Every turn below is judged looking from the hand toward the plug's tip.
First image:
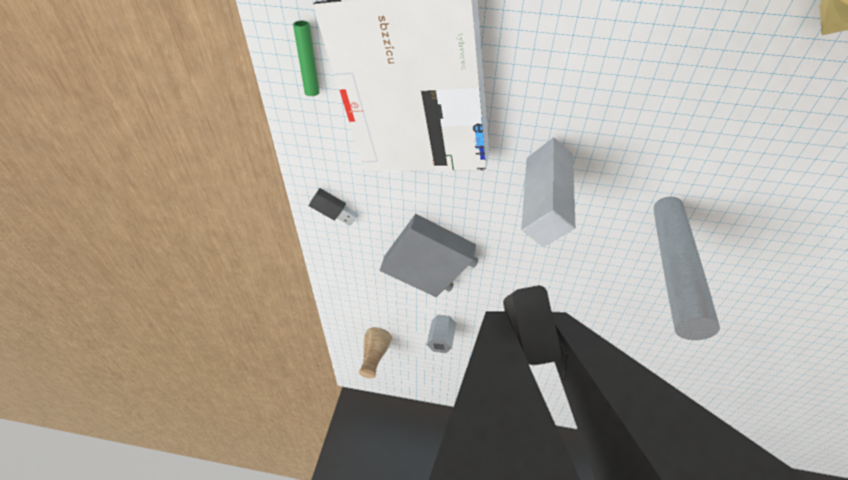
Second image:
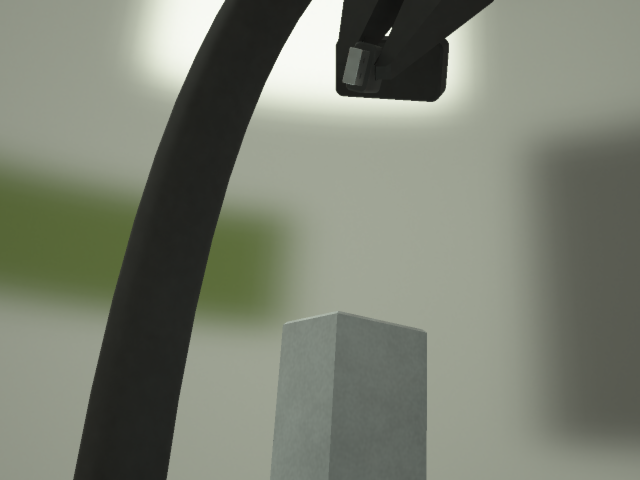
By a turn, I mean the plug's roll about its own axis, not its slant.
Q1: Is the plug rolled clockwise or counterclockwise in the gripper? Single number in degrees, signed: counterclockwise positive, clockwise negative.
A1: 11
